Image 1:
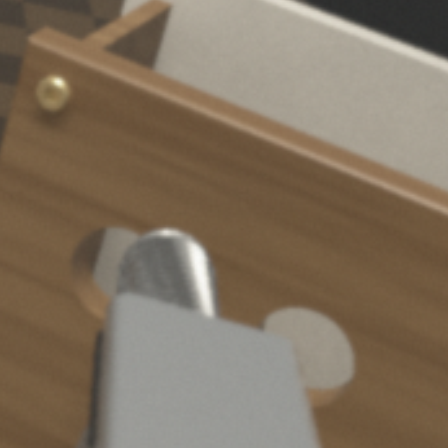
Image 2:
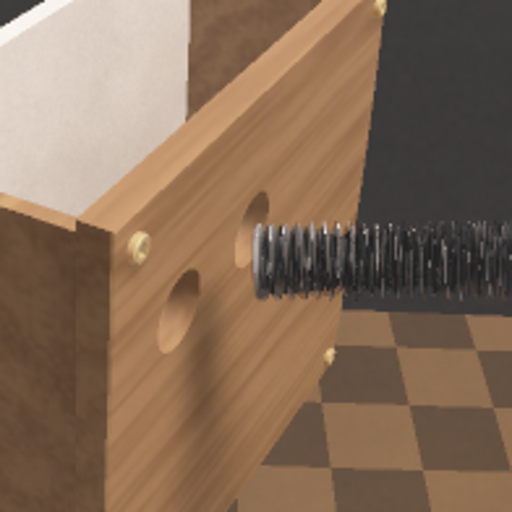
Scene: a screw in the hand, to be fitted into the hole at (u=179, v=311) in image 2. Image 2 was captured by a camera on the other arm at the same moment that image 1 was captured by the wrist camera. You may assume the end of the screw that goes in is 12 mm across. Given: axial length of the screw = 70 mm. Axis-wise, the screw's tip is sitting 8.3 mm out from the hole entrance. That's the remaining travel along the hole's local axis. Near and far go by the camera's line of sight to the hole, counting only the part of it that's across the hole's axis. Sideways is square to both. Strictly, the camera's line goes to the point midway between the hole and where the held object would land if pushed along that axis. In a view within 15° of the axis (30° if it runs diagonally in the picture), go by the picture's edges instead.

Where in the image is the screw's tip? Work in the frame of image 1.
[165, 274]

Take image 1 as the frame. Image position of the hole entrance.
[118, 276]

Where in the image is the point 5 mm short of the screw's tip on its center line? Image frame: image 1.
[166, 287]

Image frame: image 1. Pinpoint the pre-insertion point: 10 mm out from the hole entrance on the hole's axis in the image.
[87, 304]

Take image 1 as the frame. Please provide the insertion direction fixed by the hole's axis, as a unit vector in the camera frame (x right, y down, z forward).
[0.41, -0.35, 0.84]

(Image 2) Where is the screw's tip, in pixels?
[256, 261]

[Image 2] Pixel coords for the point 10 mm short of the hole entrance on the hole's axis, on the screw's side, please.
[239, 333]

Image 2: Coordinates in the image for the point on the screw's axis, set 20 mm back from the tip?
[389, 260]

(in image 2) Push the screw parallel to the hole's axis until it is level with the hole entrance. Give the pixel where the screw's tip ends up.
[206, 244]

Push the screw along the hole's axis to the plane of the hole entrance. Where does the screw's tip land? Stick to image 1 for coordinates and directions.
[189, 251]

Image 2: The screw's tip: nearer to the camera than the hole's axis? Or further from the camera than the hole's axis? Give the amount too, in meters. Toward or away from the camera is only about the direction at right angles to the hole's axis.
0.0015 m further

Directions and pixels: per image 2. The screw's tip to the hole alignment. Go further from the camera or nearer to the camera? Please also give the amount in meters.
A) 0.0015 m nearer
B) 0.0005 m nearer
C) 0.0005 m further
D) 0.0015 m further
A

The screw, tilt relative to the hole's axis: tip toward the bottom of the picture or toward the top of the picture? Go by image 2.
Down

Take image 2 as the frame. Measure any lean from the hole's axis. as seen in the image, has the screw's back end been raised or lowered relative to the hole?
it's been raised.

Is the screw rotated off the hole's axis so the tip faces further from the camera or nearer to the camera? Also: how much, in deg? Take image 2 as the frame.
9.4° nearer

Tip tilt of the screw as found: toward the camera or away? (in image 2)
As found, the tip is tilted 9.4° toward the camera.

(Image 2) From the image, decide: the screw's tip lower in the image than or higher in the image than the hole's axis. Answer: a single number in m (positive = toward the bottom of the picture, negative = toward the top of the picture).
-0.0108

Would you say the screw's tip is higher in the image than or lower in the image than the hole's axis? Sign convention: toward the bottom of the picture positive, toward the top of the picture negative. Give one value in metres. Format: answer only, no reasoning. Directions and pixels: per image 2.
-0.0108
